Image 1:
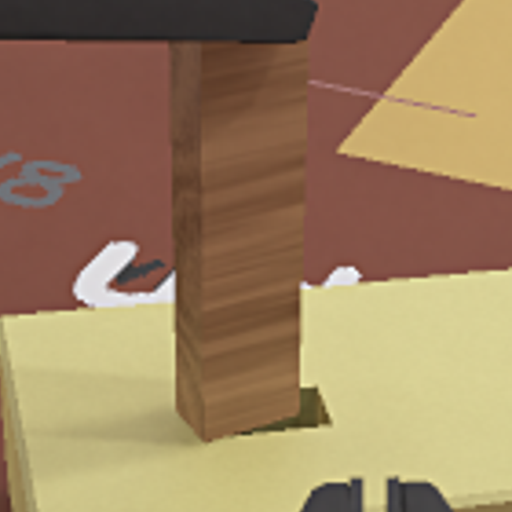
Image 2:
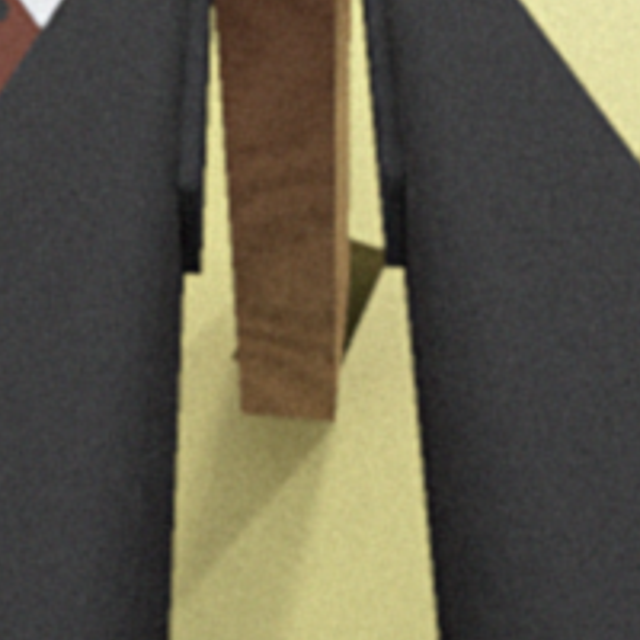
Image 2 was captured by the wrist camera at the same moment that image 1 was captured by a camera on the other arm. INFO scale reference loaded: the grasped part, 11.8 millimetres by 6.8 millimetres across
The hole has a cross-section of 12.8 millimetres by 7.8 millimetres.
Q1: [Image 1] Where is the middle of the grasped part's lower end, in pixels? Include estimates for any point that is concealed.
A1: [237, 415]
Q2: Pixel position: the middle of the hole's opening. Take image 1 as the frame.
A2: [269, 411]
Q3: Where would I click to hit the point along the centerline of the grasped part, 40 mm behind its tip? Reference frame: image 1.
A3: [239, 84]
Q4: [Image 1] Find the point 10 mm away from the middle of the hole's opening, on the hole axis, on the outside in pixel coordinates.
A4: [271, 336]
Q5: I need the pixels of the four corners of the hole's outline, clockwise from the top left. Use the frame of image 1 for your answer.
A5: [207, 398], [317, 386], [333, 425], [219, 437]
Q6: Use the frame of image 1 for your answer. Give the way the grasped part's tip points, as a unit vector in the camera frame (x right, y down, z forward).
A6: [-0.06, 0.80, 0.59]
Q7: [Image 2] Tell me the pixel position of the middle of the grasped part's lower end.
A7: [296, 345]
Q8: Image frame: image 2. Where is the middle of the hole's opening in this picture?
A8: [312, 304]
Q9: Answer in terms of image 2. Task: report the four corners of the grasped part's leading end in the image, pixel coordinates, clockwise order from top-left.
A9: [259, 271], [348, 278], [335, 423], [241, 416]
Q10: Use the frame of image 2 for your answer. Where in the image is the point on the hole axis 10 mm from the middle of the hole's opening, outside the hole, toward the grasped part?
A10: [311, 232]
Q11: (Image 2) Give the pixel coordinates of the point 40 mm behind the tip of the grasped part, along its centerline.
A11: [287, 11]
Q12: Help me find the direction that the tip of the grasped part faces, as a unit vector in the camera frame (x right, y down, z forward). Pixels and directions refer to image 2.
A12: [0.00, 0.68, 0.73]
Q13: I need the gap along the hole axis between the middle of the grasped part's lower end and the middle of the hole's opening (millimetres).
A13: 0.2 mm
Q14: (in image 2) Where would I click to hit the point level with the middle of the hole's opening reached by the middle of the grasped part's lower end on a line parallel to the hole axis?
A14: [296, 346]
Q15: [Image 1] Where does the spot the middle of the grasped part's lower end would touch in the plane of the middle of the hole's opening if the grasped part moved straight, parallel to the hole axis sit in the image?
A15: [237, 416]
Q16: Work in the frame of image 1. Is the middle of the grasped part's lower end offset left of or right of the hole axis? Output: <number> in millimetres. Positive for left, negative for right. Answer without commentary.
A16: 3.6
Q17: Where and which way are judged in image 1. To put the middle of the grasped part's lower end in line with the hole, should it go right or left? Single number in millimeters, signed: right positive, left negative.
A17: 3.6
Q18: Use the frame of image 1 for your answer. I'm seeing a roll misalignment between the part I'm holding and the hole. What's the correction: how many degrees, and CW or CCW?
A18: 17° CW
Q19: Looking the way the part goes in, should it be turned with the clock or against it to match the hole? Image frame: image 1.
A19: With it
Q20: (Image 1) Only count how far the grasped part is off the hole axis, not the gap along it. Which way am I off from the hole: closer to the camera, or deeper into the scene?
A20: Closer to the camera.
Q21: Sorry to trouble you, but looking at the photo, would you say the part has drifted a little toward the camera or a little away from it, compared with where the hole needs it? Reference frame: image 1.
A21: toward
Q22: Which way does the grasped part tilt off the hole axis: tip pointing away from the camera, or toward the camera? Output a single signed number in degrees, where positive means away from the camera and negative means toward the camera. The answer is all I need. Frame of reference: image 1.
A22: 0
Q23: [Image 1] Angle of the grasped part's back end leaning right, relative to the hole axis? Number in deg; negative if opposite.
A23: 0
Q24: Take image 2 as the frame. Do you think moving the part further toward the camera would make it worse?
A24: Yes
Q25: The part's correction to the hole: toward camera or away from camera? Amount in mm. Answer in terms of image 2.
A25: Away from camera, 3.5 mm.
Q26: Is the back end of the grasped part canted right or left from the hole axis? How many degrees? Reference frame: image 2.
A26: 0 degrees
